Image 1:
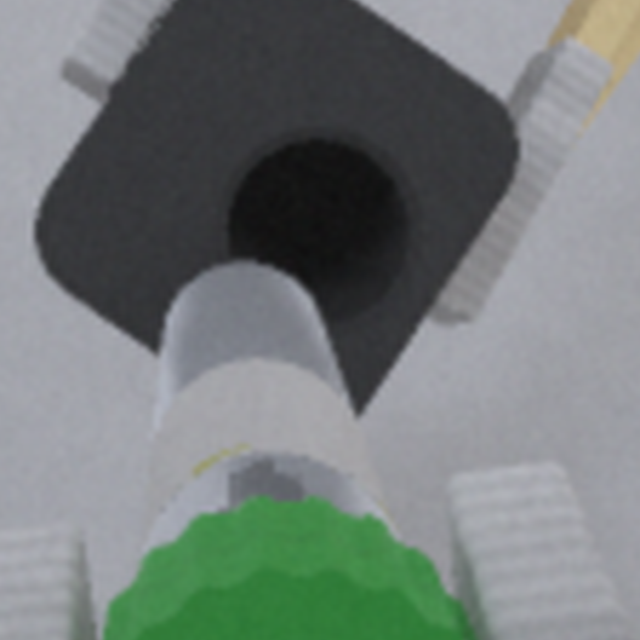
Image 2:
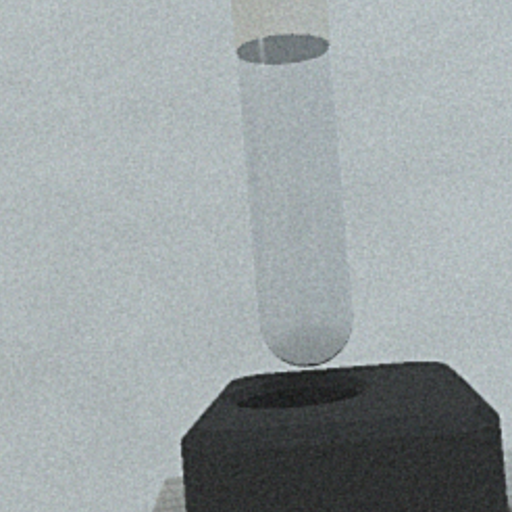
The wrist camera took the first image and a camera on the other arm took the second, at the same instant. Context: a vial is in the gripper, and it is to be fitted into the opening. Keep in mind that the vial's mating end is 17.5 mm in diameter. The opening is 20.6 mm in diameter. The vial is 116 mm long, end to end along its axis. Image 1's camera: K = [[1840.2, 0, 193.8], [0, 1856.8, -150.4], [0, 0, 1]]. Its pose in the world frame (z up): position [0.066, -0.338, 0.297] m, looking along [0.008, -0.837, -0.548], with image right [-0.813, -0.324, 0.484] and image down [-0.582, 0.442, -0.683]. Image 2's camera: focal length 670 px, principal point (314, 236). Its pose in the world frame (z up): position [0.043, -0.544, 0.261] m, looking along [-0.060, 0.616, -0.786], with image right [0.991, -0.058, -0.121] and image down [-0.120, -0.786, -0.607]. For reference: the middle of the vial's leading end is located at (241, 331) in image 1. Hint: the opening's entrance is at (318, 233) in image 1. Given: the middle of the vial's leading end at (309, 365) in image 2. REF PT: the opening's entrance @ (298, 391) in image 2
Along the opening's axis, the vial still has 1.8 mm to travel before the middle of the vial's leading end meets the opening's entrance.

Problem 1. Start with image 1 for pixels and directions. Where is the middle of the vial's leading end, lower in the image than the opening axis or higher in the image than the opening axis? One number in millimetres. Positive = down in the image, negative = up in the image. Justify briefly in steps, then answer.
Tip at (241, 331), opening at (318, 233)
Gap along the axis ≈ 1.8 mm
Pushed straight in, it lands at (241, 328)
Its miss has a component of 94.3 px down in the image
Scale that way ≈ 9.12 px/mm
Offset = 94.3 / 9.12 = 10.3 mm
Final answer: 10.3
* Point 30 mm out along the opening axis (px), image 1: (339, 278)
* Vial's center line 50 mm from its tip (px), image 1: (255, 446)
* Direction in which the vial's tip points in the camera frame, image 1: [0.00, 0.07, 1.00]
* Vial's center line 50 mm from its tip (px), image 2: (286, 91)
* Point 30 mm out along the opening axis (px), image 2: (282, 205)
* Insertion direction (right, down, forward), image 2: [0.09, 1.00, -0.03]
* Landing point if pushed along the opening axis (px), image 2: (310, 375)

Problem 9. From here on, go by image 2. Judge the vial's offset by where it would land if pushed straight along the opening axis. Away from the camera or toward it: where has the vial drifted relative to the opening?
Away from it
